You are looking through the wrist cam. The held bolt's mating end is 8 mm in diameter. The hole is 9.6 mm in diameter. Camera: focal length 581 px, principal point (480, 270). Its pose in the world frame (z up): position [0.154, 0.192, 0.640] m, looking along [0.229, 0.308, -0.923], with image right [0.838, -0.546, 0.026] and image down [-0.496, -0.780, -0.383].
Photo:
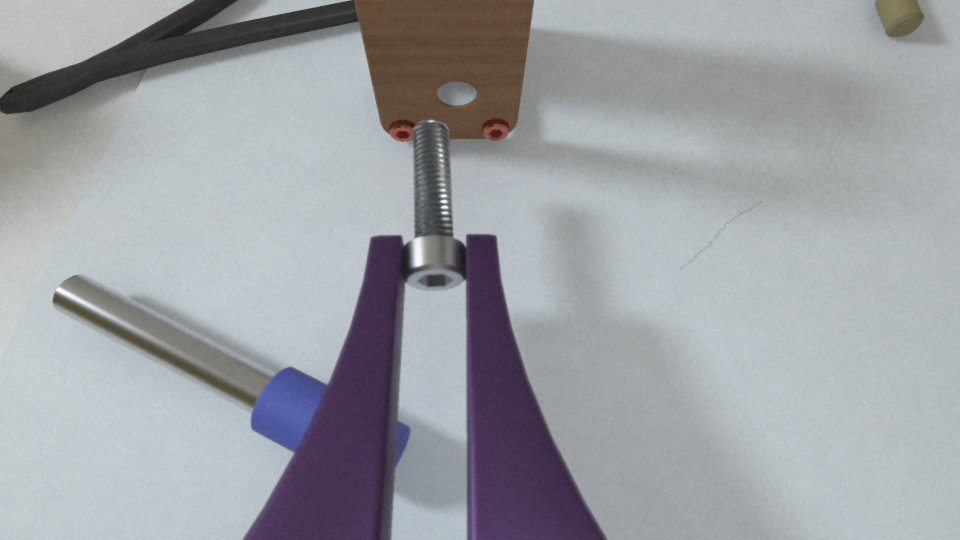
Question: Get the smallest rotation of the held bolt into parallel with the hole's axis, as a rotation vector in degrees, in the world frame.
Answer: [1, 0, -1]
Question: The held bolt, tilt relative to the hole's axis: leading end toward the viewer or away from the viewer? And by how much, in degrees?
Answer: 1 deg away
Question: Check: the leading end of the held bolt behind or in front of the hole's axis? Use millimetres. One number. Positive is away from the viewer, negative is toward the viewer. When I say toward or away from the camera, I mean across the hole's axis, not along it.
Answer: -6.2
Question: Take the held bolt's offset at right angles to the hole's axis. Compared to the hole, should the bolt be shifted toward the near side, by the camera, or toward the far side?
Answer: Toward the far side, 6.2 mm.
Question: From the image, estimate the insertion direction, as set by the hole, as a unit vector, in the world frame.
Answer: [0.52, 0.86, 0.00]
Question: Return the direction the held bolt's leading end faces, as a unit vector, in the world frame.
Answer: [0.50, 0.87, -0.02]
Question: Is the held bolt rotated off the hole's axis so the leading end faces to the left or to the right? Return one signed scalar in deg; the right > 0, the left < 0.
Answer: -1
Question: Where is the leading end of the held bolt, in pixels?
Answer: (431, 130)
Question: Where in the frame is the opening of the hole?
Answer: (456, 98)
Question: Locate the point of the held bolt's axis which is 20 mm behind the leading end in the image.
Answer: (433, 210)
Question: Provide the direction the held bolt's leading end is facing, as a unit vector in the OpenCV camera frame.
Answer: [-0.06, -0.92, 0.40]
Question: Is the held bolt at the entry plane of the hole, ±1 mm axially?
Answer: no
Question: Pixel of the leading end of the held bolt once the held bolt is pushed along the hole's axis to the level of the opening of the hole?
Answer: (430, 80)
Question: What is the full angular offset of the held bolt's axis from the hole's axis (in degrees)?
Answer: 1
